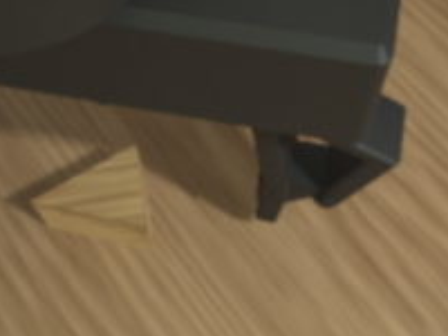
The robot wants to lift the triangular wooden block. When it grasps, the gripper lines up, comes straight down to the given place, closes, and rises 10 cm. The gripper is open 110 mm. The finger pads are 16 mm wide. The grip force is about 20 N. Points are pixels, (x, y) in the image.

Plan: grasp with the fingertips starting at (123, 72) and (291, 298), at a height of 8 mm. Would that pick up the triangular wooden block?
No
